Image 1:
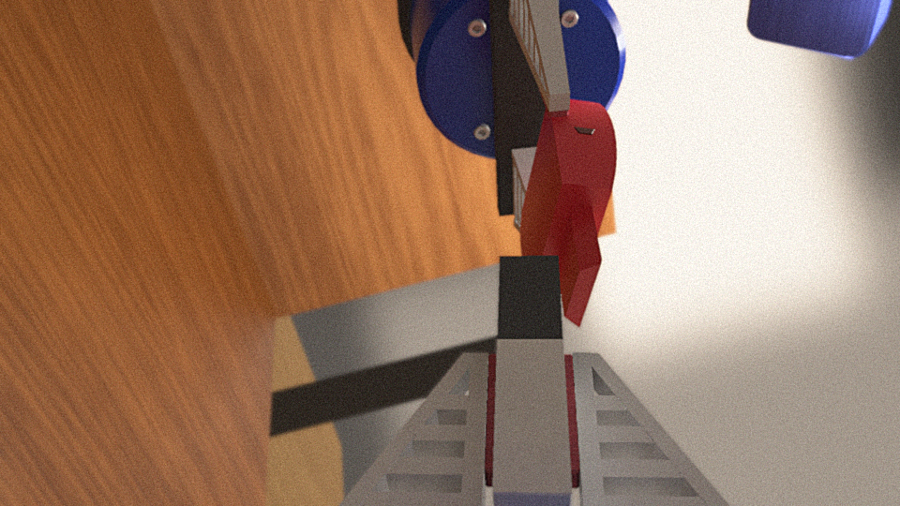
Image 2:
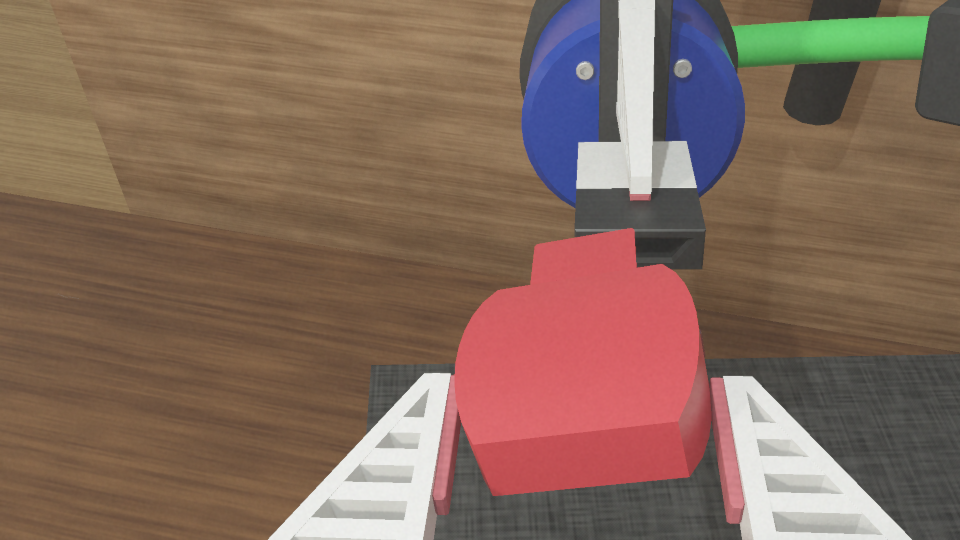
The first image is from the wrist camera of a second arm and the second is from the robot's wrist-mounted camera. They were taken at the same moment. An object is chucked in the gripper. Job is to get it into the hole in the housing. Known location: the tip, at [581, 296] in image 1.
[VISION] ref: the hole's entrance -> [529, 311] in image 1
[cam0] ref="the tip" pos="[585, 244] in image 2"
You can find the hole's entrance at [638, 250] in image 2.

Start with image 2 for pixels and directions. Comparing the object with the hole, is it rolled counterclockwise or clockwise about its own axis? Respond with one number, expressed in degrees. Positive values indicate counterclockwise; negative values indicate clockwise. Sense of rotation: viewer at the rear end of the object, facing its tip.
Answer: +12
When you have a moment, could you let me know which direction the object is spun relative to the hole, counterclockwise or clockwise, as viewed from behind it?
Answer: Counterclockwise
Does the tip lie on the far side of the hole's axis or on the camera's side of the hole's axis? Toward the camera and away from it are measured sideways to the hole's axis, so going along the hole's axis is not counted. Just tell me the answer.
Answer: camera's side
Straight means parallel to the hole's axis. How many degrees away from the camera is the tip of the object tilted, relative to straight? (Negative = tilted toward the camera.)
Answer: -3°
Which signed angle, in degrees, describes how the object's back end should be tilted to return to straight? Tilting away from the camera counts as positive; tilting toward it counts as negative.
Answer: -3°
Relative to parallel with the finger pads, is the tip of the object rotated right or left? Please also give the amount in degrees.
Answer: 1 degree right
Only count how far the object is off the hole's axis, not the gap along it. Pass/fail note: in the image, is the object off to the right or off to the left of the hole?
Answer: Off to the left
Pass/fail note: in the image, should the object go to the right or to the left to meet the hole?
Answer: To the right
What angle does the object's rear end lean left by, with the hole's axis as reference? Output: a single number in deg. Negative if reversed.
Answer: 0
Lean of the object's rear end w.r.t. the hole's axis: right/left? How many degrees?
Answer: 0 degrees
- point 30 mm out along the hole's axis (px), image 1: [528, 211]
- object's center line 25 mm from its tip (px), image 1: [569, 221]
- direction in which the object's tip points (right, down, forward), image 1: [-0.02, 0.64, -0.77]
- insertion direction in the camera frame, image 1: [-0.07, 0.65, -0.76]
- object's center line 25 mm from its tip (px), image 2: [583, 324]
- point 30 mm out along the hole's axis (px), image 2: [645, 333]
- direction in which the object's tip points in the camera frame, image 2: [0.12, -0.57, 0.81]
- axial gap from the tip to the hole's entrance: 15.7 mm
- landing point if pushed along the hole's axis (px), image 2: [586, 206]
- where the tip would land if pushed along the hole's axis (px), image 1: [586, 353]
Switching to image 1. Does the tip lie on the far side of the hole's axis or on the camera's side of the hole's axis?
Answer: far side
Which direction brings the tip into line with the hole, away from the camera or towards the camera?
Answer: towards
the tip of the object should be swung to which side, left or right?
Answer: left
